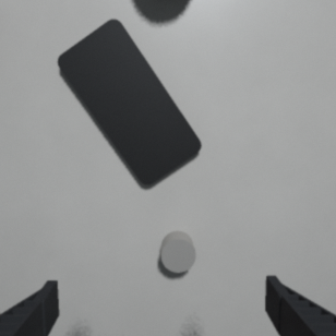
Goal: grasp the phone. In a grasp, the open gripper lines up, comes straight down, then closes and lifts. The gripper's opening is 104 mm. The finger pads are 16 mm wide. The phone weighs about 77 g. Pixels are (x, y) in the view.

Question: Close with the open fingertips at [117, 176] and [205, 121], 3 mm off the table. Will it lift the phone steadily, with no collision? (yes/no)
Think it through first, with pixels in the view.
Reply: Way in: clear.
The fingers overlap it by 6 mm from their tips.
Width at the pads: 72 mm
Once gripped, the pads press on it head-on.
Weight: about 77 g
Center of mass: [131, 105], 52 mm horizontally from the middle of where it's gripped
The pads can hold that.
Answer: yes
